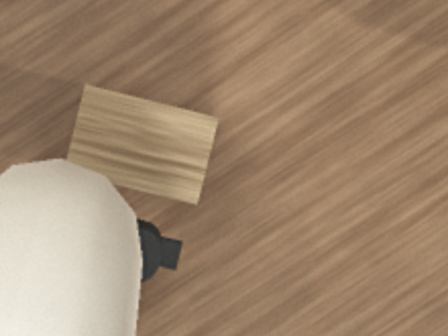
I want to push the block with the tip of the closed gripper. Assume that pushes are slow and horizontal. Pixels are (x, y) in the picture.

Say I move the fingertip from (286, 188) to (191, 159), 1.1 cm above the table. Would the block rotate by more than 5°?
No.
